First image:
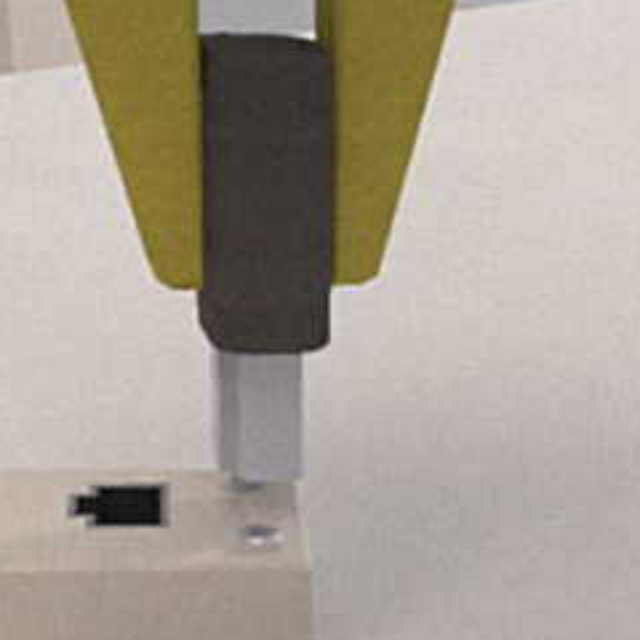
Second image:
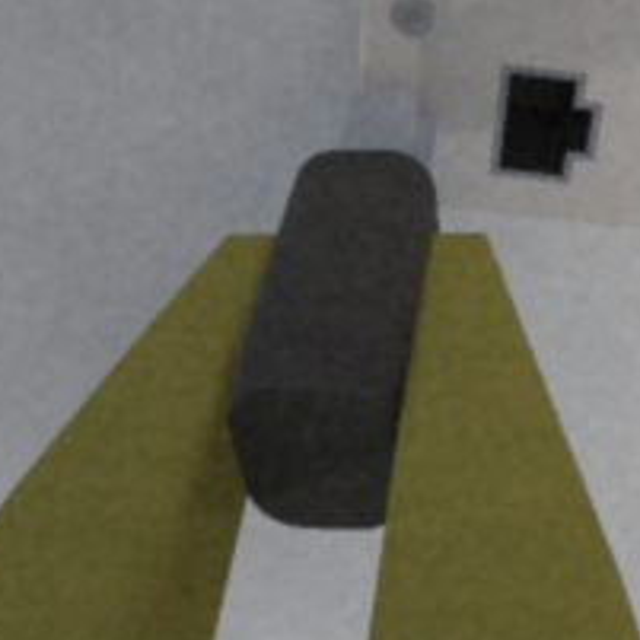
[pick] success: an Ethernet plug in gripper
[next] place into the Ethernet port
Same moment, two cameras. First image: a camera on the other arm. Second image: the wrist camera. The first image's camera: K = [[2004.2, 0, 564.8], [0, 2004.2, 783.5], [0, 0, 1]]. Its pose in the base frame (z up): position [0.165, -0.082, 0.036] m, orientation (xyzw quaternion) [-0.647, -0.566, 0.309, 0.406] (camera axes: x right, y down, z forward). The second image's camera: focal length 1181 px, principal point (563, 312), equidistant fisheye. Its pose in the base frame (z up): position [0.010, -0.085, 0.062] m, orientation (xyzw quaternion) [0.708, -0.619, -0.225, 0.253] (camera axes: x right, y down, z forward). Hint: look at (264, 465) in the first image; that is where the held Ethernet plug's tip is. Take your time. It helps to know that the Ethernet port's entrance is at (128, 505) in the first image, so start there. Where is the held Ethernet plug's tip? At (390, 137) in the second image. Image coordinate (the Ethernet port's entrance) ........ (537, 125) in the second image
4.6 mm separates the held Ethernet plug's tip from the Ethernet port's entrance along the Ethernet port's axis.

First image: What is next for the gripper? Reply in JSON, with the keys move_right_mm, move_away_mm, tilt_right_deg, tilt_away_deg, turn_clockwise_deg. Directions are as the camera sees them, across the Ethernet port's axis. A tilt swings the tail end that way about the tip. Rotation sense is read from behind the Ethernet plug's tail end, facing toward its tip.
{"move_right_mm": -15.4, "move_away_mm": -0.6, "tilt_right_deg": 0, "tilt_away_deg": -2, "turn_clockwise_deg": 8}
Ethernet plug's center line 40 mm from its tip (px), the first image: (261, 100)
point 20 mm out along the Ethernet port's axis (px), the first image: (120, 333)
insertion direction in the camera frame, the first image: [-0.06, 0.88, 0.48]
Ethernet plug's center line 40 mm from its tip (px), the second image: (327, 410)
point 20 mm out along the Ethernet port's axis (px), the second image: (532, 232)
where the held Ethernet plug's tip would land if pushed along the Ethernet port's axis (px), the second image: (395, 115)
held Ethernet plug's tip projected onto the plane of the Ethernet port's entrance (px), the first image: (265, 503)
